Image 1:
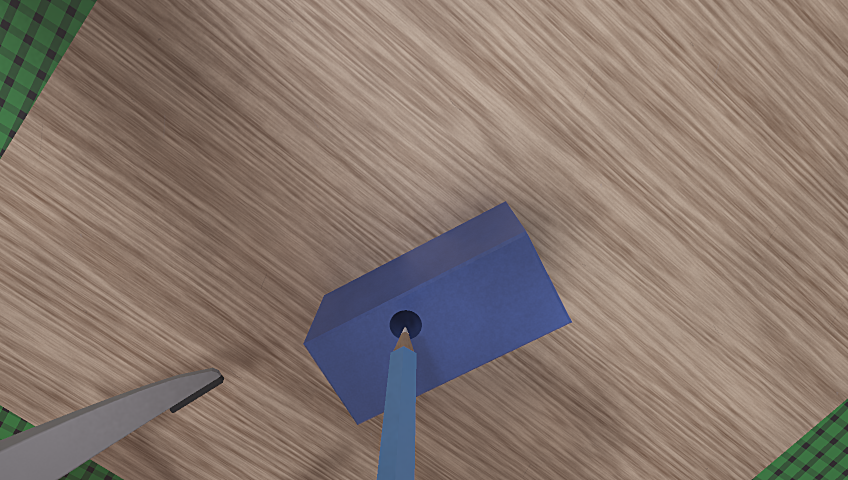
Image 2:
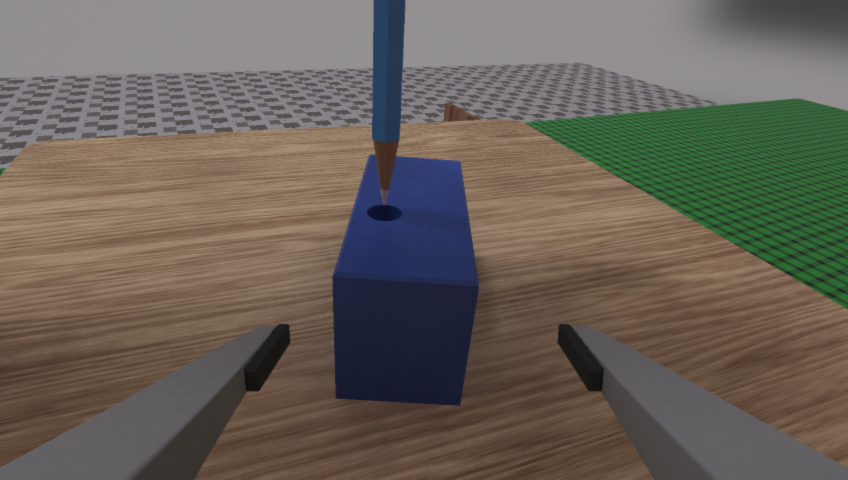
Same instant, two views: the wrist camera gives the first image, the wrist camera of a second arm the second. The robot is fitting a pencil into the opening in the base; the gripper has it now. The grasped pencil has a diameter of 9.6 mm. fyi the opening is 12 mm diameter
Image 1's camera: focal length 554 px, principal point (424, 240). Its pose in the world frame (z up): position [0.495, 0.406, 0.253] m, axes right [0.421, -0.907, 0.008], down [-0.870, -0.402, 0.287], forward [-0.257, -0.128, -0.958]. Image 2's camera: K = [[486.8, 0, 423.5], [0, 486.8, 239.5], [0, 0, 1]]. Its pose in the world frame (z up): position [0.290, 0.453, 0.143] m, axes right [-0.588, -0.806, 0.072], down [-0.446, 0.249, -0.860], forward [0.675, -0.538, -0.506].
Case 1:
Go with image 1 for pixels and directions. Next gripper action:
It's lined up and straight, so slide it straight in.
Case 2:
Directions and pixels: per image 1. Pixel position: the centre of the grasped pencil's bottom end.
(405, 328)
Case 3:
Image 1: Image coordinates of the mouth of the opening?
(405, 325)
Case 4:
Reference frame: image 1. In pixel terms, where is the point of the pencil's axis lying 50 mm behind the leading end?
(400, 407)
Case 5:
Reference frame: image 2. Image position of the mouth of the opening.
(384, 212)
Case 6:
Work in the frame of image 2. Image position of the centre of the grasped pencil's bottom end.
(384, 204)
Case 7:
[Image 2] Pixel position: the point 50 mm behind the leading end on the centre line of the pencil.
(388, 44)
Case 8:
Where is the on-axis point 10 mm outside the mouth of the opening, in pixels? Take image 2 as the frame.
(385, 185)
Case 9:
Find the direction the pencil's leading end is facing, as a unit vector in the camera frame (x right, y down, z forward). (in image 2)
[-0.07, 0.86, 0.50]
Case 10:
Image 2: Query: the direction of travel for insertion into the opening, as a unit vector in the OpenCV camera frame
[-0.07, 0.86, 0.51]
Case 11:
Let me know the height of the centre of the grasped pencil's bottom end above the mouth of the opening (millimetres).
3.2 mm
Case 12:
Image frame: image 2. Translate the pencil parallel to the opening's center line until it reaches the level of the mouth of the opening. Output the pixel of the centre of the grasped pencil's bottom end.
(384, 212)
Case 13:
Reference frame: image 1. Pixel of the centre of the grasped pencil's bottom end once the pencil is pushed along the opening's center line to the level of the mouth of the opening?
(405, 324)
